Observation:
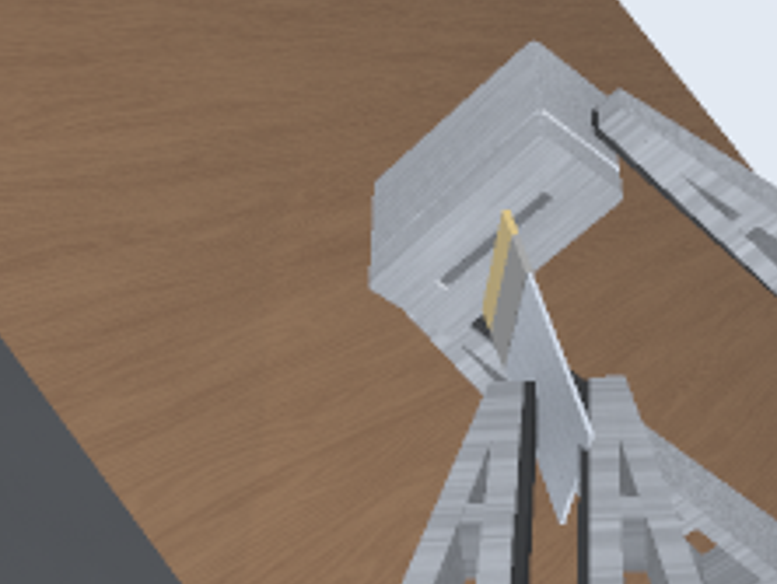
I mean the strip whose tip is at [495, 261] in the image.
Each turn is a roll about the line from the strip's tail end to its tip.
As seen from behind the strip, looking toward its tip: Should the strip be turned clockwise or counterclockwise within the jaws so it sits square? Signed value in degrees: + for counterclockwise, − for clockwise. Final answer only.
+13
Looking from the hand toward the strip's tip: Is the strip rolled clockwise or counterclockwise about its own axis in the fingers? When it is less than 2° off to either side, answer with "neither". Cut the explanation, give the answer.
clockwise
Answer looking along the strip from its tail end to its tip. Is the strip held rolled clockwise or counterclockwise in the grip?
clockwise
